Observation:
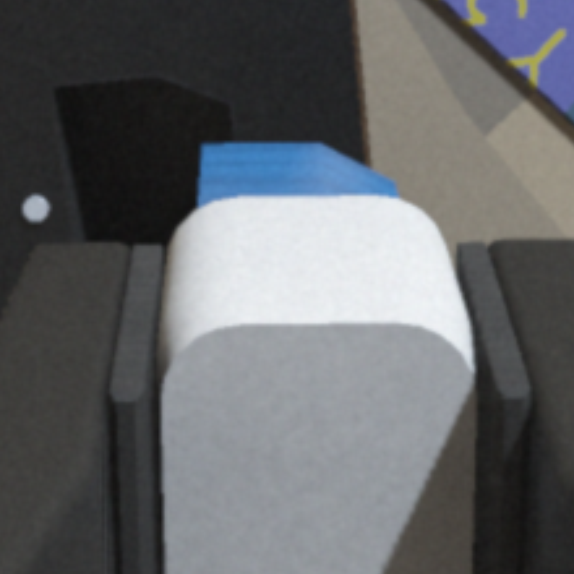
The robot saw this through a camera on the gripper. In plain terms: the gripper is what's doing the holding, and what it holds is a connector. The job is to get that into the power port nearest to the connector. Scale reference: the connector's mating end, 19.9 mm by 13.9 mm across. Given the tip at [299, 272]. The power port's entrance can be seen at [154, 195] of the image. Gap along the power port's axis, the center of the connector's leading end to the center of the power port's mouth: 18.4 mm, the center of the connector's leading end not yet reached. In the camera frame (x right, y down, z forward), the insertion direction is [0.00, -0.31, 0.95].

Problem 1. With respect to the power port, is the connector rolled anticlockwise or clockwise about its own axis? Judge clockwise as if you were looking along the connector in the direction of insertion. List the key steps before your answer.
Across its tip, its midline runs from [205, 273] to [393, 271]
Matched to the power port, that would run from [205, 282] to [393, 262]
So it's rolled about 6° clockwise
Final answer: Clockwise
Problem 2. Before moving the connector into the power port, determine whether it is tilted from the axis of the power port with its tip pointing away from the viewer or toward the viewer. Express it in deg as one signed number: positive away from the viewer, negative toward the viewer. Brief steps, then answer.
If it were straight, the connector would be seen about 20° from end-on
It's seen about 20° from end-on
Its back end leans 20 - 20 = 0°
Final answer: 0
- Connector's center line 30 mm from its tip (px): [313, 442]
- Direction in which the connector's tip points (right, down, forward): [0.00, -0.30, 0.96]
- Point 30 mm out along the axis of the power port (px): [133, 330]
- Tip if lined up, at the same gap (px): [142, 271]
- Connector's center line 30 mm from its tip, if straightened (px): [311, 447]
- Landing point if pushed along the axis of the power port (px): [293, 196]
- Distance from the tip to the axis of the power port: 11.5 mm
